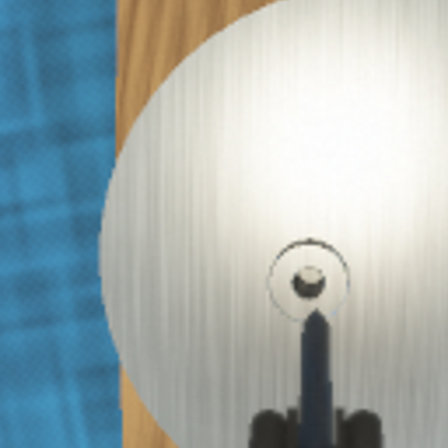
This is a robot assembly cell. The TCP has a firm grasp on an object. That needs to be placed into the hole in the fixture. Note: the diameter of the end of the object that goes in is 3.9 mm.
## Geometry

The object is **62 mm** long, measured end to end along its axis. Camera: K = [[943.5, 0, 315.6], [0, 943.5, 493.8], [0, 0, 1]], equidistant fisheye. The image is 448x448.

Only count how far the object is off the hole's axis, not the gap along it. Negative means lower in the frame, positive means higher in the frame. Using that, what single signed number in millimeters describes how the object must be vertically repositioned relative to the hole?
-2 mm

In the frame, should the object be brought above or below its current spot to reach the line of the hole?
Below

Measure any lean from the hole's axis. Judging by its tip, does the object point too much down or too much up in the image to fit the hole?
up

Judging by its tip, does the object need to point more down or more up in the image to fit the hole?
down

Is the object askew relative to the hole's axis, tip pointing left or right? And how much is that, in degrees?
Left, 1°

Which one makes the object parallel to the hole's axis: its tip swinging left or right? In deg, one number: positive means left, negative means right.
-1
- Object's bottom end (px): (316, 310)
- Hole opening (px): (308, 283)
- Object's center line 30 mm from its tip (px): (316, 420)
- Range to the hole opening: 18.2 cm
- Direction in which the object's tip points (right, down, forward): [0.00, -0.60, 0.80]
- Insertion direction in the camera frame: [0.02, -0.36, 0.93]

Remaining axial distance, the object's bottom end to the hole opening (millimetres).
Can't tell exactly when looking along the axis: roughly 38 to 57 mm. A look from the side would help.
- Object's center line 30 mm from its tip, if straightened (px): (310, 354)
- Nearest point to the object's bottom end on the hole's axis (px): (299, 326)
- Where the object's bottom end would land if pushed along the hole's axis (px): (321, 270)
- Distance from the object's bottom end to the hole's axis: 3 mm
